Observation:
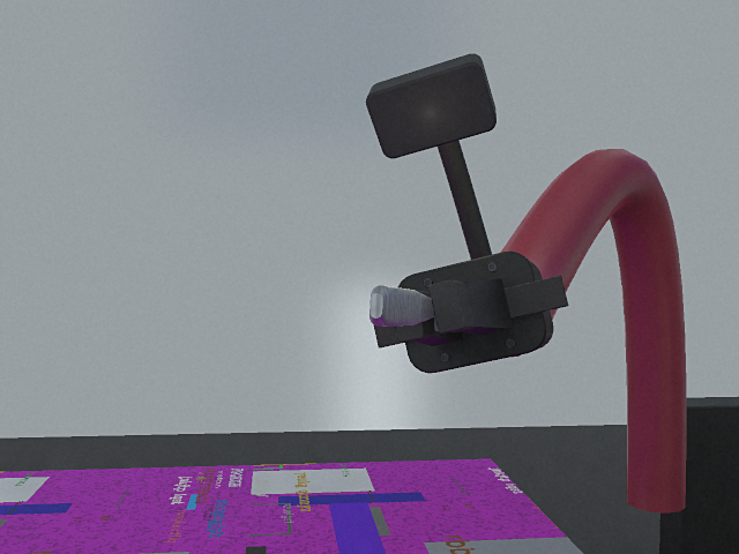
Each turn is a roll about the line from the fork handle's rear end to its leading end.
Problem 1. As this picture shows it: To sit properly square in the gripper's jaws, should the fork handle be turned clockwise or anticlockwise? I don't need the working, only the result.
Anticlockwise
